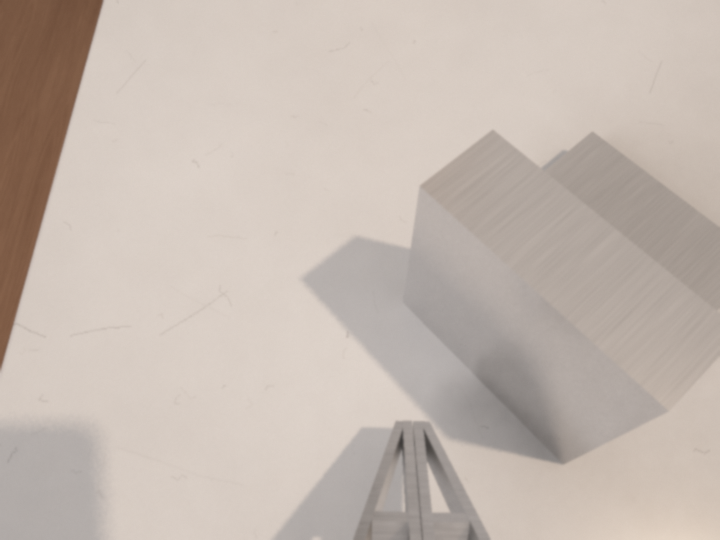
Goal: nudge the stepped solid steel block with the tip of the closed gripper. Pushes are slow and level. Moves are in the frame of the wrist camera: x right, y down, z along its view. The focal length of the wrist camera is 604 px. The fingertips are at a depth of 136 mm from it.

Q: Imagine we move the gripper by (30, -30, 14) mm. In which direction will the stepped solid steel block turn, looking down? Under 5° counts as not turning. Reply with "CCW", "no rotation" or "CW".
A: CW
